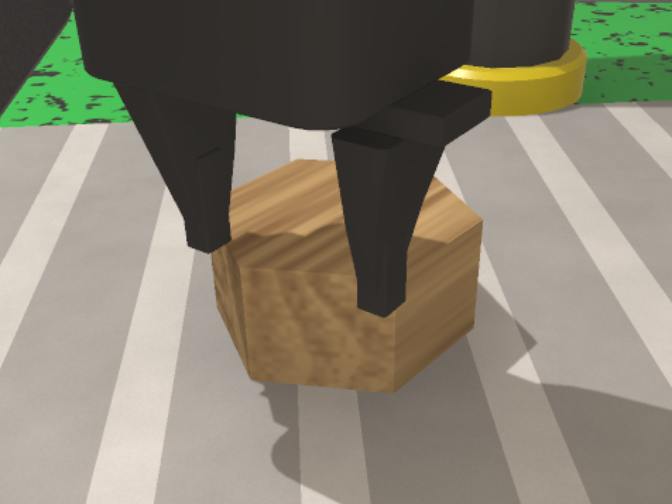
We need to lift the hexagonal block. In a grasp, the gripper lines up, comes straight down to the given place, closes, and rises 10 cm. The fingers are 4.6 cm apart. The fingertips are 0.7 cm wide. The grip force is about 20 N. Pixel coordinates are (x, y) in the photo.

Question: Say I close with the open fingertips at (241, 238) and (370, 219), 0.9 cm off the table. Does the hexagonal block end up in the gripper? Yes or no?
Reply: No
